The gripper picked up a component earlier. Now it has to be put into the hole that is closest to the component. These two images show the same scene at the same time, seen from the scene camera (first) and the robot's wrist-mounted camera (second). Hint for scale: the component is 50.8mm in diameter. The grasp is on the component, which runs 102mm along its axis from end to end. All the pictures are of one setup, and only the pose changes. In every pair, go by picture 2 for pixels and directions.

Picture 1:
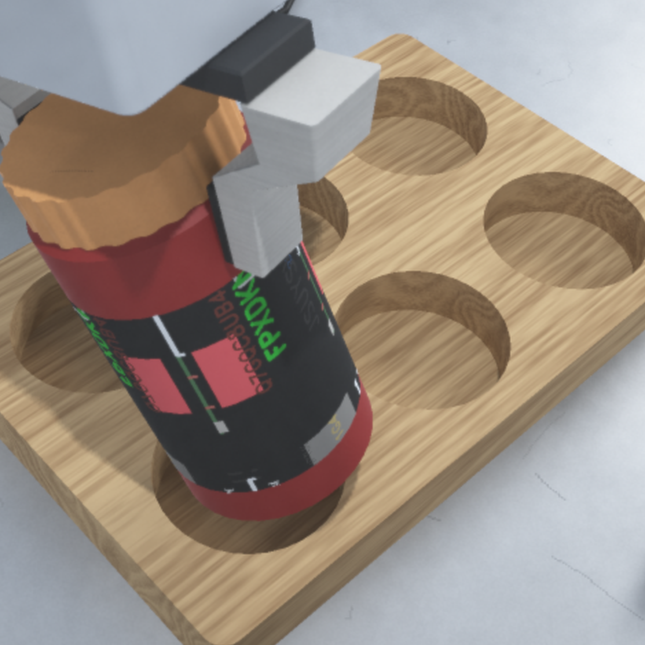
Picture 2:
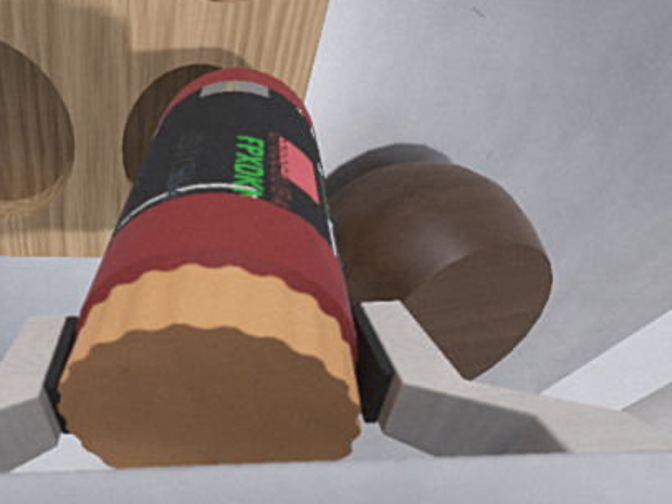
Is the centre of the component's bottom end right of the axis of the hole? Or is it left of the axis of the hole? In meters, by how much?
right, 0.0081 m
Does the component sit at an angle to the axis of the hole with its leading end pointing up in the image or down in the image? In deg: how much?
up, 8°
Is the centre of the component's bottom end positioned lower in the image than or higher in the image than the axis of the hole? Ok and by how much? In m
higher, 0.0025 m
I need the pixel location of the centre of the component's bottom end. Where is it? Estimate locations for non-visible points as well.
(234, 158)

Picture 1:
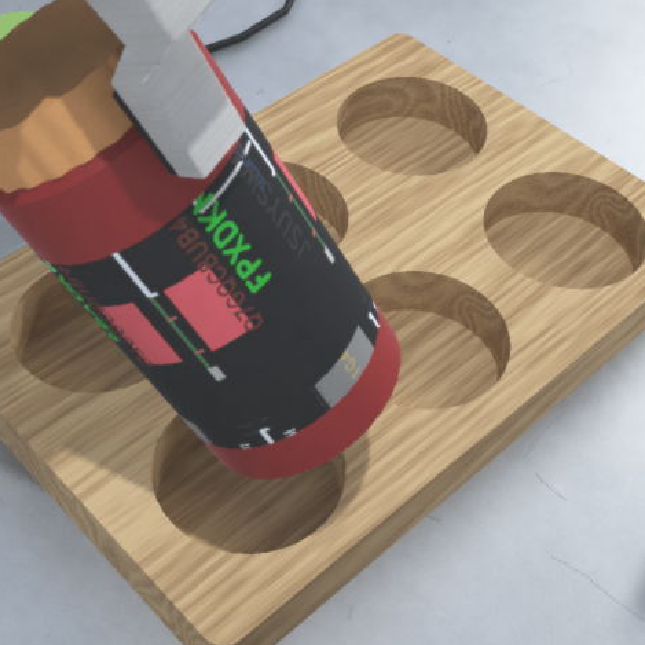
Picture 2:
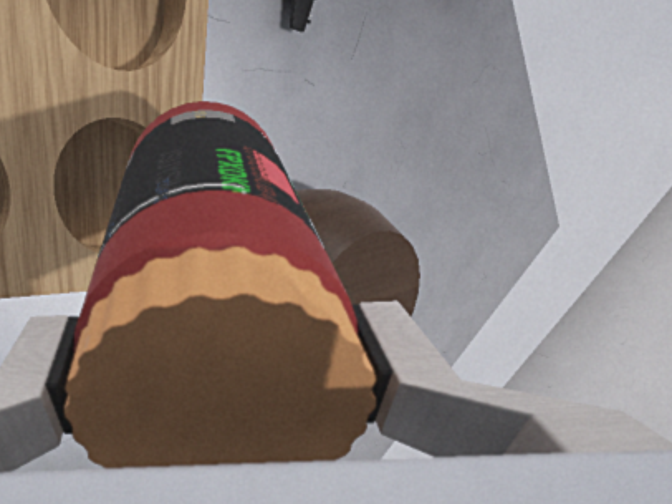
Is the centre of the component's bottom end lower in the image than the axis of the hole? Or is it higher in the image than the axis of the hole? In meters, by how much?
higher, 0.0081 m
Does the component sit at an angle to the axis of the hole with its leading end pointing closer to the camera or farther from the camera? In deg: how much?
farther, 24°
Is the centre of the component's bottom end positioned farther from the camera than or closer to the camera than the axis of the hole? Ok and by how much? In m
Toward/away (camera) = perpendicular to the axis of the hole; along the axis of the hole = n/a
farther, 0.0131 m
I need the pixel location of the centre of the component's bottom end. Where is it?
(202, 186)
